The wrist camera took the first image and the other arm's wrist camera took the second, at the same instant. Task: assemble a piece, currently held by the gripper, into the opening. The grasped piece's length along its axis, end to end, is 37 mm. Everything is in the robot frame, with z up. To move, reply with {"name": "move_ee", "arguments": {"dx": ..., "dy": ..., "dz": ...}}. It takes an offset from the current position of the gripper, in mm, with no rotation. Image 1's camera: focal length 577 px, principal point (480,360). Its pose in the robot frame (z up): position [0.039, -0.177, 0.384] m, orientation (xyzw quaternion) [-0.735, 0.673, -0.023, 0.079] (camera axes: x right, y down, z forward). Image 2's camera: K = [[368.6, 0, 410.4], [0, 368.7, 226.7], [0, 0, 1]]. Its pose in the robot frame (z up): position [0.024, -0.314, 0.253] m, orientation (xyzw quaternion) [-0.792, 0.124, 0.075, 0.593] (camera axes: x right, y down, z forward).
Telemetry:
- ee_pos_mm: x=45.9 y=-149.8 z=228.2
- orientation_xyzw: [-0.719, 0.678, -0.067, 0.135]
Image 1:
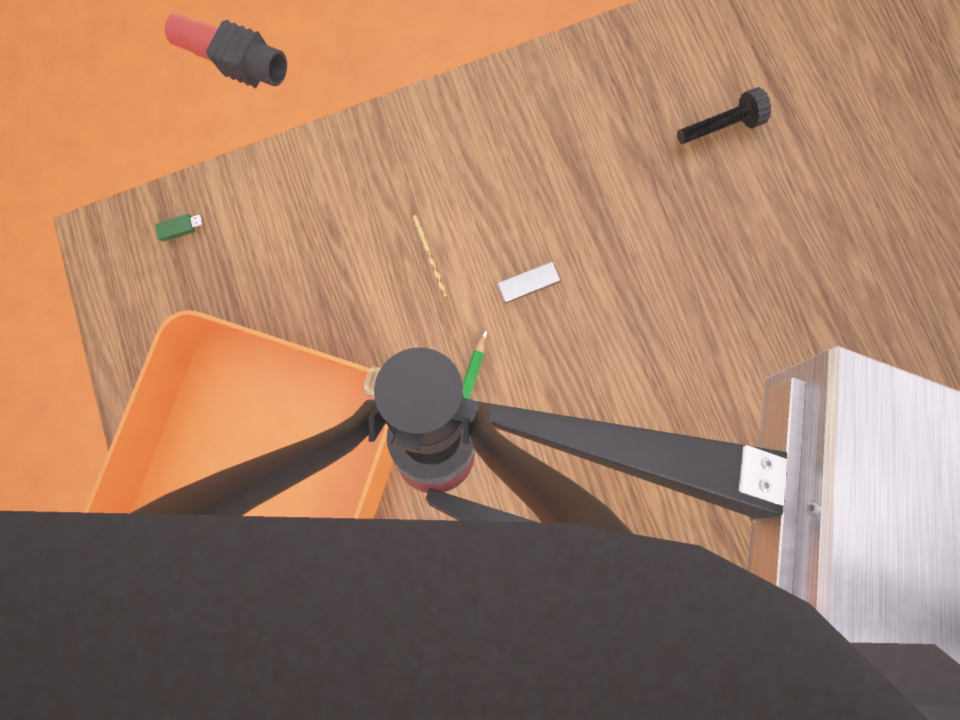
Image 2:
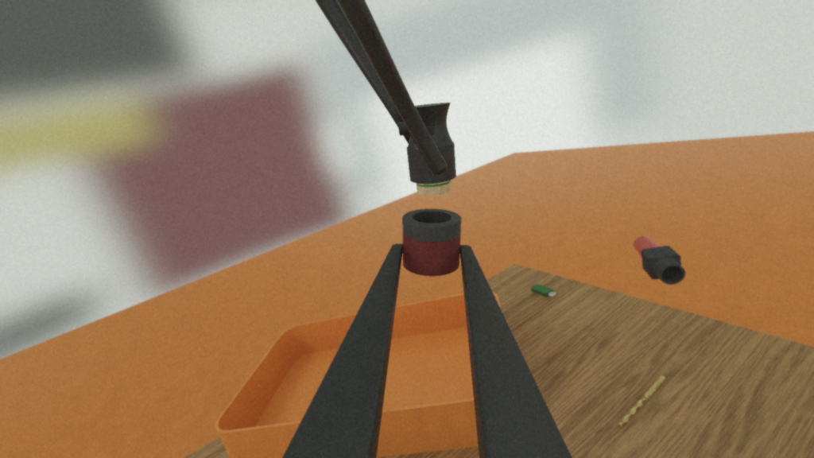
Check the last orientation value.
[-0.719, 0.678, -0.067, 0.135]

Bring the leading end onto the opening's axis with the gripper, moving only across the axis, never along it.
{"name": "move_ee", "arguments": {"dx": -0.9, "dy": -0.1, "dz": 0.2}}
